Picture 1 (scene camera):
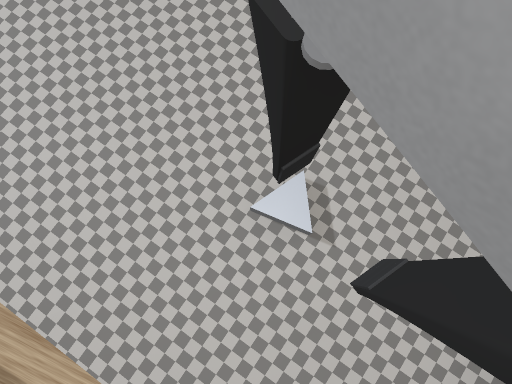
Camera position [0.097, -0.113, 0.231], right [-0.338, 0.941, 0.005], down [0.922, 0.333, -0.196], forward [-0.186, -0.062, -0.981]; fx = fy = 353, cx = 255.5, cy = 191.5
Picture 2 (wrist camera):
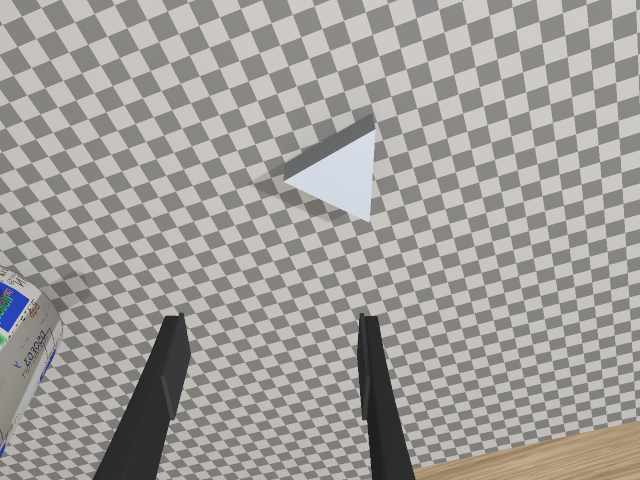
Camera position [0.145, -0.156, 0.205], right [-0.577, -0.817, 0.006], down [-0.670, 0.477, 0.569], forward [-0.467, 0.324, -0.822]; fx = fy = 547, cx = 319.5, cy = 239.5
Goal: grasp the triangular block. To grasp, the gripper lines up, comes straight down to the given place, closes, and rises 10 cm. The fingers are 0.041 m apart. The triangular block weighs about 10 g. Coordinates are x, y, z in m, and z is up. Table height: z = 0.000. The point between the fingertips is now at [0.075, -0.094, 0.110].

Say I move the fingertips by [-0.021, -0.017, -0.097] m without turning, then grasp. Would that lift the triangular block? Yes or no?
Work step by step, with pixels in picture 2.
Open fingertips: [303, 172] and [407, 172]
Their height above the table: 0.013 m
Way in: a finger hits the triangular block at [301, 189].
Answer: No
